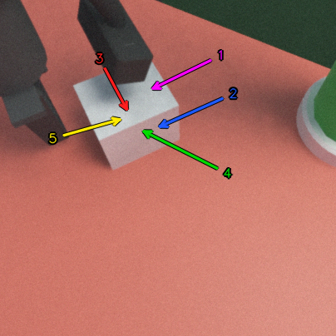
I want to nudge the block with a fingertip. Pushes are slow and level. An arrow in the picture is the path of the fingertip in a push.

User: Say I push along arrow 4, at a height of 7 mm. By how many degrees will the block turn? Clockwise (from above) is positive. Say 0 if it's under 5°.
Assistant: -12
